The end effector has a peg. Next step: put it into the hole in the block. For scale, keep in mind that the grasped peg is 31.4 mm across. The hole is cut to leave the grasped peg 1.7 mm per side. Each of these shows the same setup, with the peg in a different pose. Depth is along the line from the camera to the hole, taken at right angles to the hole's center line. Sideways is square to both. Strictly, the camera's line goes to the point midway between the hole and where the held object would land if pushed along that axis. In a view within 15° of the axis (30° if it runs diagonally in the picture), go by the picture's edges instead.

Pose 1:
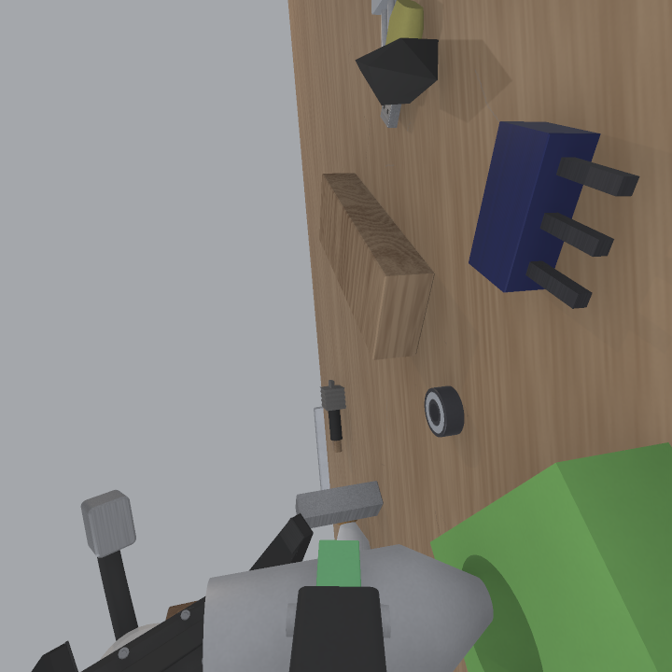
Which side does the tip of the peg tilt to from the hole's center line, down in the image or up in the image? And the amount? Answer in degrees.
2° down
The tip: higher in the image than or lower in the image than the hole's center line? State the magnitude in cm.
0.74 cm higher
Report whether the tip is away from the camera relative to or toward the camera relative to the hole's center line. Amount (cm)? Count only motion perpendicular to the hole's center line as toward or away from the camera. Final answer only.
0.07 cm away
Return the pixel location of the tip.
(482, 599)
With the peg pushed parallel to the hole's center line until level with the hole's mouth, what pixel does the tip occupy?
(483, 599)
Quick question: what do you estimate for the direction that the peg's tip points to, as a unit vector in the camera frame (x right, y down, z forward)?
[0.98, -0.08, 0.20]

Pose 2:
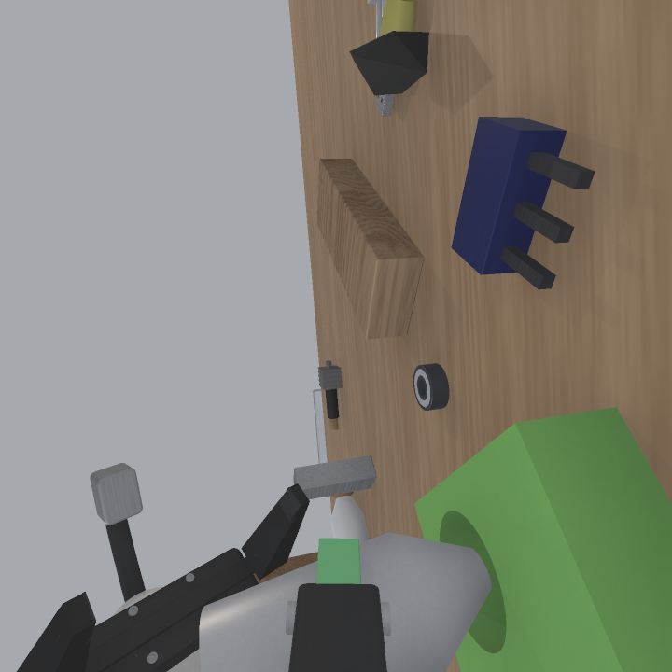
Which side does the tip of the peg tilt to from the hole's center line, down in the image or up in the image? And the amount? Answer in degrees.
9° up
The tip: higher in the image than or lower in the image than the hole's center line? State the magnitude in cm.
0.14 cm higher
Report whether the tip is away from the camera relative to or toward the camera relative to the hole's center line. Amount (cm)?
1.12 cm toward
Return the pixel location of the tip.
(479, 568)
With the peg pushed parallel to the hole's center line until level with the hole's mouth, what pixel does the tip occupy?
(483, 567)
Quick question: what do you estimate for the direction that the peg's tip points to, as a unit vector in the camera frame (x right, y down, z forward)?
[0.94, -0.28, 0.20]

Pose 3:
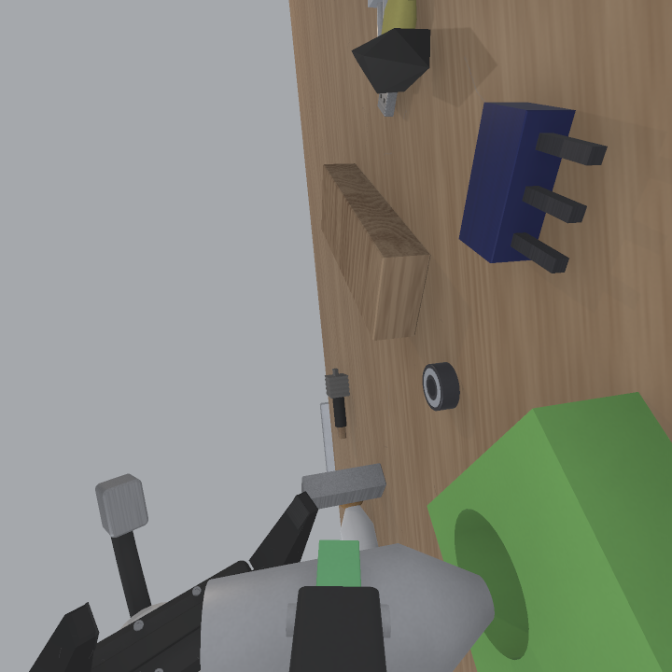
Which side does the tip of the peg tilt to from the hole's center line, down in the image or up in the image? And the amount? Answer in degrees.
1° down
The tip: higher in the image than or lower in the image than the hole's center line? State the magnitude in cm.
0.37 cm lower
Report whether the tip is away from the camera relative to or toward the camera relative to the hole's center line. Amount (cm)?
0.19 cm toward
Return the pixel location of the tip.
(483, 597)
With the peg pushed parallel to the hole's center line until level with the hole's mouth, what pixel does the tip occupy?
(494, 594)
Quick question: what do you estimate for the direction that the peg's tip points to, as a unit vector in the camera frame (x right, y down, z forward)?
[0.98, -0.10, 0.17]

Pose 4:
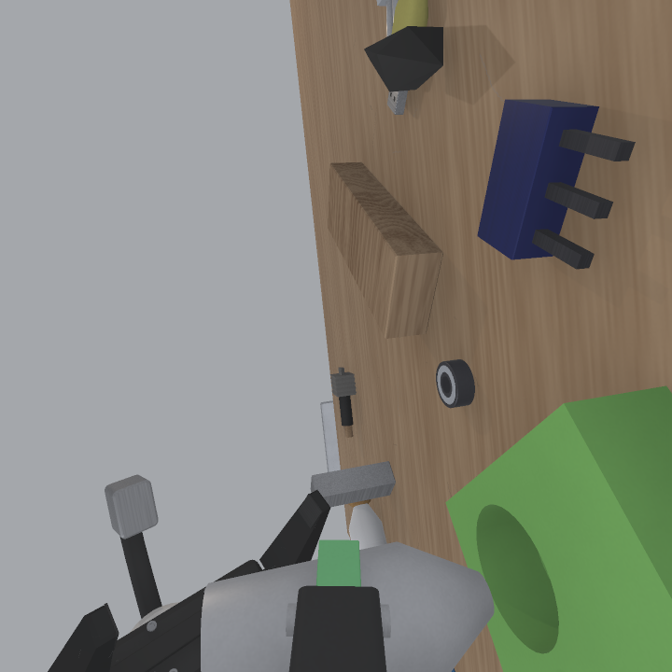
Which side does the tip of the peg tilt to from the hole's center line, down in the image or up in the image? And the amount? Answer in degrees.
1° down
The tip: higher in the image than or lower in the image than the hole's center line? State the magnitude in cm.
0.25 cm lower
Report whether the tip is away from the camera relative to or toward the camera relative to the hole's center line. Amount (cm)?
0.13 cm toward
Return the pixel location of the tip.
(483, 593)
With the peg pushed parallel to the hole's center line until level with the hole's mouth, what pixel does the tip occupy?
(518, 584)
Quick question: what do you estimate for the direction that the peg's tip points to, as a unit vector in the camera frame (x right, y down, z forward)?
[0.98, -0.13, 0.18]

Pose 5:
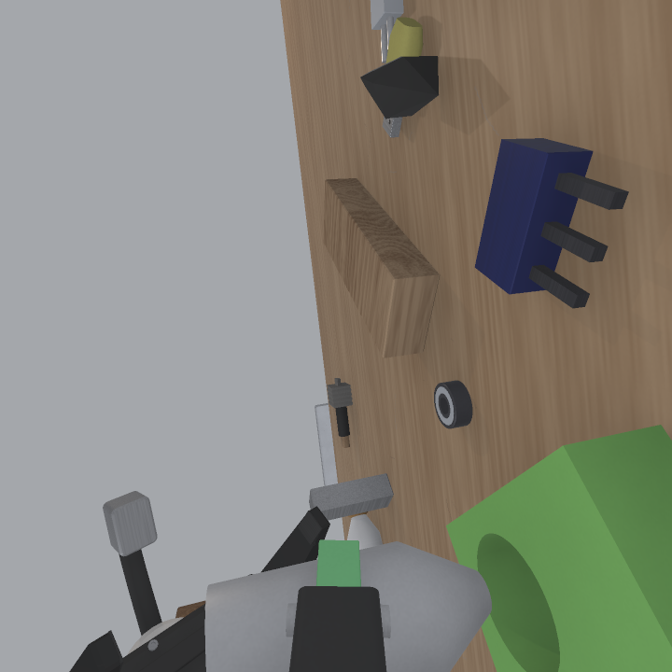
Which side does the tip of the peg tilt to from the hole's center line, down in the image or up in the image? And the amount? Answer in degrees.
1° down
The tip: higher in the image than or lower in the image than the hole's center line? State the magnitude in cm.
0.43 cm higher
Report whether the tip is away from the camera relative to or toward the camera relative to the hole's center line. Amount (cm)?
0.66 cm toward
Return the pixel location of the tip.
(480, 591)
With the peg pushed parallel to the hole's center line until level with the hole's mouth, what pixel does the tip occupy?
(516, 581)
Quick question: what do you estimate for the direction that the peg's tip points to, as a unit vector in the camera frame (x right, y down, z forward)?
[0.97, -0.11, 0.23]

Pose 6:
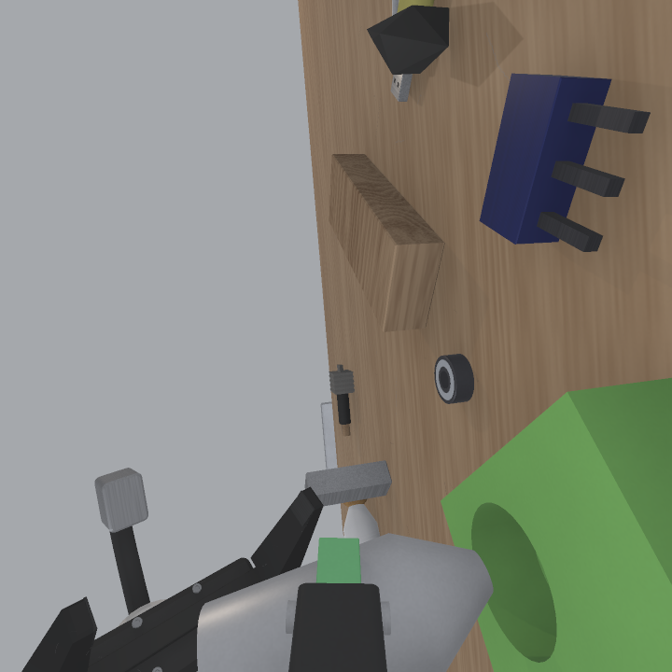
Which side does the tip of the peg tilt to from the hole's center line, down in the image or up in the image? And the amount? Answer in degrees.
8° up
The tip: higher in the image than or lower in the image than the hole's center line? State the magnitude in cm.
0.23 cm higher
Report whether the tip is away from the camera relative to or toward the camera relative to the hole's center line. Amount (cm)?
0.15 cm away
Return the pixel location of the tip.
(481, 571)
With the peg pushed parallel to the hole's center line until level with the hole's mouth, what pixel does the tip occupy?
(501, 567)
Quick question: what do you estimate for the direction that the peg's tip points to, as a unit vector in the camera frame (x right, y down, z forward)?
[0.95, -0.28, 0.16]
